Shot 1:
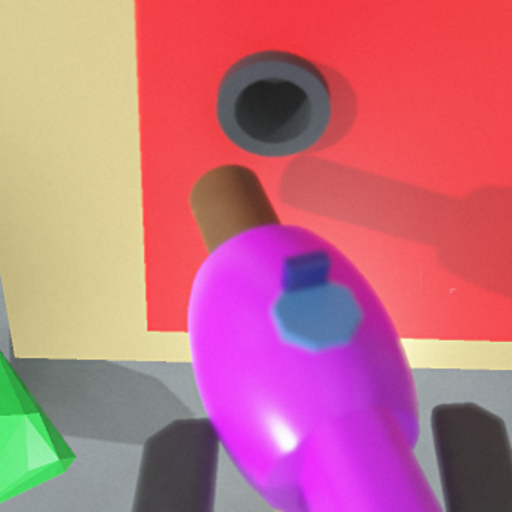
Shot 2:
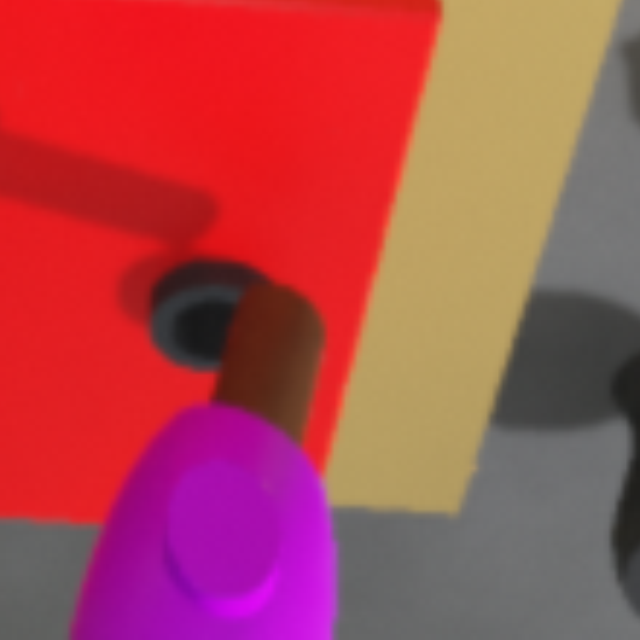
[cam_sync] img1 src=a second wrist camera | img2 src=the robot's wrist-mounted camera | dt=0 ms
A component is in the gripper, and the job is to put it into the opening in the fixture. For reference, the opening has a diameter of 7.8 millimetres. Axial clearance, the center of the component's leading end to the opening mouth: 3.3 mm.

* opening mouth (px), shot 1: (273, 111)
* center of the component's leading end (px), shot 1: (224, 191)
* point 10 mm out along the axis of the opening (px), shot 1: (272, 171)
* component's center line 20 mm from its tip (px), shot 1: (291, 342)
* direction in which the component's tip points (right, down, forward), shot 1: [-0.39, -0.61, 0.69]
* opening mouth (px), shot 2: (214, 330)
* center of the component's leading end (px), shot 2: (283, 317)
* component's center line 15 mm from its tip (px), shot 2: (230, 519)
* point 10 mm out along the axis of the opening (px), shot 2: (219, 470)
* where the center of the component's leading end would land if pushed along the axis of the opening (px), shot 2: (279, 274)
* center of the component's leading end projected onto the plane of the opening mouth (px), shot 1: (226, 171)
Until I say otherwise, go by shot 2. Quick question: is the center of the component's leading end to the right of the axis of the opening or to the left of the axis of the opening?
right
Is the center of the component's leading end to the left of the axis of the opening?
no
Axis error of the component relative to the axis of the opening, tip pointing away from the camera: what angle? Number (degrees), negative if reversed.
+7
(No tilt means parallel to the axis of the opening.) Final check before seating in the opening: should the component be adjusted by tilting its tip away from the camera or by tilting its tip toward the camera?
It should be adjusted by tilting its tip 7° toward the camera.
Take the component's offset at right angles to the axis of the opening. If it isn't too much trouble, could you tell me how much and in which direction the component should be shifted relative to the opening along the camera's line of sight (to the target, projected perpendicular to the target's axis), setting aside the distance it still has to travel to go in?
6.9 mm away from the camera
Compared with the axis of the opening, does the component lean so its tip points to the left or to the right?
right
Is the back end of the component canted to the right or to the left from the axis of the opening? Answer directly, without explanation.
left
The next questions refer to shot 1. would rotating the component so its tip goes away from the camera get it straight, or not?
yes
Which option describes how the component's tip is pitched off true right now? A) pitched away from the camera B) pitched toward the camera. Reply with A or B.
B
